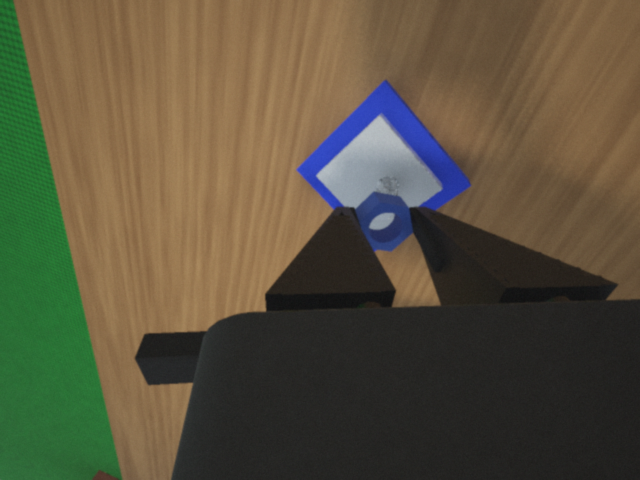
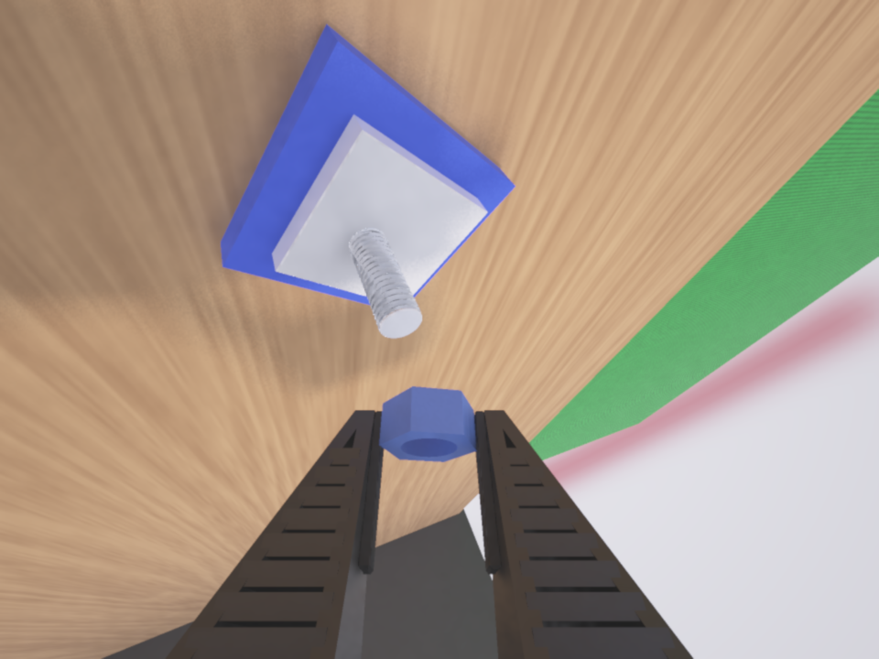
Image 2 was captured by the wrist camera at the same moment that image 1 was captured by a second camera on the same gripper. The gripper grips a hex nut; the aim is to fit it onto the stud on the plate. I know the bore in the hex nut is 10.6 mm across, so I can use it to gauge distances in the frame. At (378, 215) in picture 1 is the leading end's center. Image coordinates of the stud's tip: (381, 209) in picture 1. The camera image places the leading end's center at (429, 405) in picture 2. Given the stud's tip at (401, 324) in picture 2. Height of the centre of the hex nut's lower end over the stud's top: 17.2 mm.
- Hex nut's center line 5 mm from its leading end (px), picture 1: (382, 222)
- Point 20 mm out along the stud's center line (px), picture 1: (374, 233)
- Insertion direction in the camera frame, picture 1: [0.27, -0.47, 0.84]
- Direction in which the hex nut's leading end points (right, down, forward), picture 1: [-0.10, -0.51, 0.85]
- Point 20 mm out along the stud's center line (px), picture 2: (436, 407)
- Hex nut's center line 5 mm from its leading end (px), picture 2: (429, 429)
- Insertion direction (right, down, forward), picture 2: [-0.36, -0.76, 0.54]
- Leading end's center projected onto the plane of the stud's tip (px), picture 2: (401, 338)
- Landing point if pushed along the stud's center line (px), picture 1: (384, 197)
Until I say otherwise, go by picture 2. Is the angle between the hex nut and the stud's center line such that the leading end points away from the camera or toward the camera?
Away
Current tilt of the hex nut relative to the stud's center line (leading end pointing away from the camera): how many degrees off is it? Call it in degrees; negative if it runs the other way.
4.7
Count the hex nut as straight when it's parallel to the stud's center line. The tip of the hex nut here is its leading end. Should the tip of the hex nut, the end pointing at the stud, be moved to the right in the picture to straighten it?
No
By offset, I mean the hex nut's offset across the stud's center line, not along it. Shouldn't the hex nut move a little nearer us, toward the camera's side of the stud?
Yes
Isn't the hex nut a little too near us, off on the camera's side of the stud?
No
